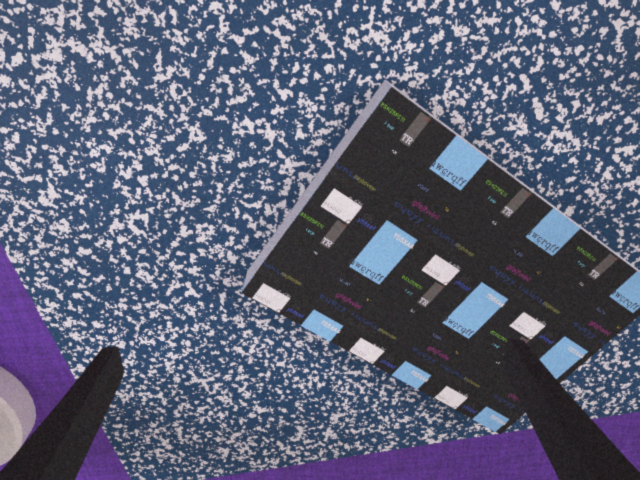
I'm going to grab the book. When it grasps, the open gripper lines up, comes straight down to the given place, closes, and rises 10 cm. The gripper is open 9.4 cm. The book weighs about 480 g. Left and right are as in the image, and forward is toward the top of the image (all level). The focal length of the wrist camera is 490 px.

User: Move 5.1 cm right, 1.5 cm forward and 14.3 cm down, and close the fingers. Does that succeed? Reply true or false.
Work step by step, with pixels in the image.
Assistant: Open fingertips: [320, 140] and [510, 137]
Their height above the table: 1.7 cm
Way in: clear.
The fingers overlap it by 0.5 cm from their tips.
They meet a corner or a slope.
That's too steep for friction to hold.
Answer: false
